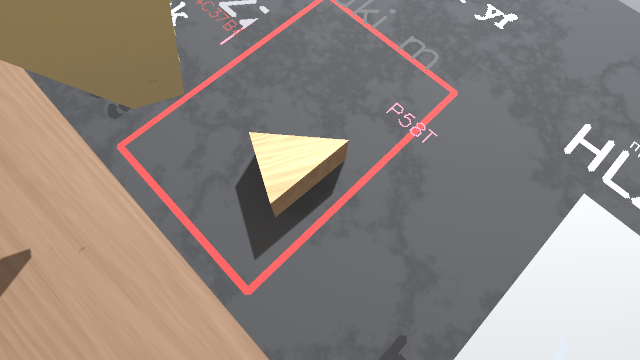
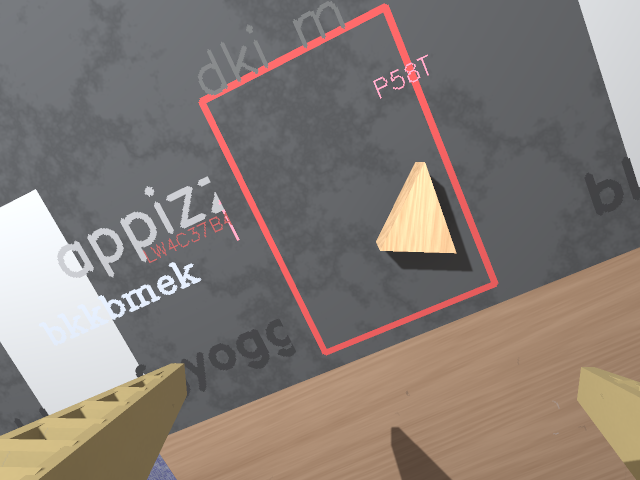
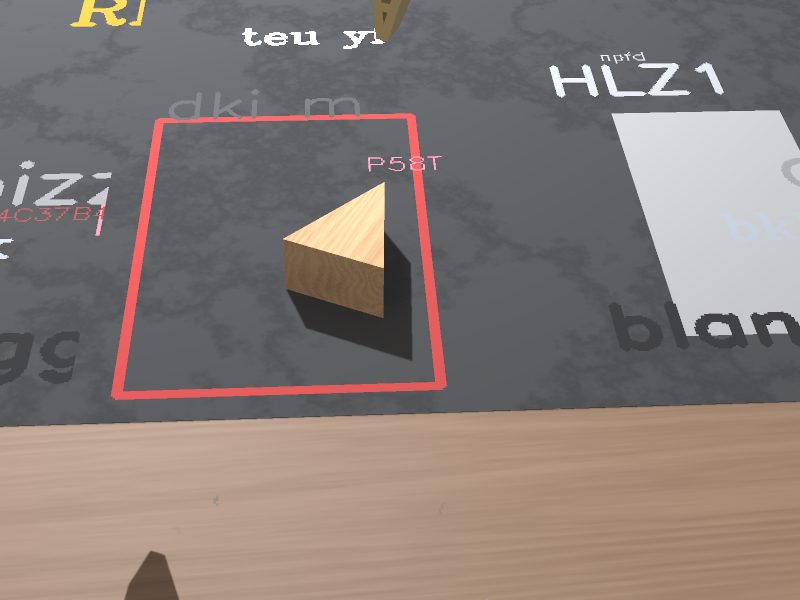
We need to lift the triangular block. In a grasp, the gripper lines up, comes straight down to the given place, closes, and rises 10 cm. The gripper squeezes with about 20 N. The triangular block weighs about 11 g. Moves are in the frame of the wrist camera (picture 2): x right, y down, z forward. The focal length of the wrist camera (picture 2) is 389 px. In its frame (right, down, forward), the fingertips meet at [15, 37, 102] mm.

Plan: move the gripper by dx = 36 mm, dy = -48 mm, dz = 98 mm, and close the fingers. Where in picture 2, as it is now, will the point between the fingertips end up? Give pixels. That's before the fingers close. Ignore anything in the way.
[419, 218]

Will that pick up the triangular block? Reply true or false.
true

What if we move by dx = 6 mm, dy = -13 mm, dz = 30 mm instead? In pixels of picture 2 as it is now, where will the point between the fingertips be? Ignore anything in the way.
[383, 311]

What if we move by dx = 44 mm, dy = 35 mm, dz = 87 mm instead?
[441, 388]
